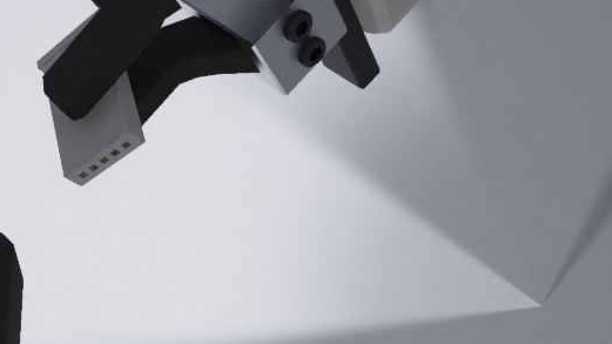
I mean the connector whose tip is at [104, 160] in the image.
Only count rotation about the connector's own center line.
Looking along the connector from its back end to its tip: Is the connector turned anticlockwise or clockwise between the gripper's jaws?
Clockwise
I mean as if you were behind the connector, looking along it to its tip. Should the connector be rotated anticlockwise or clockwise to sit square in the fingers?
Anticlockwise
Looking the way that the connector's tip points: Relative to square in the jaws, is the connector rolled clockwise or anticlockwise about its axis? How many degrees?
7° clockwise
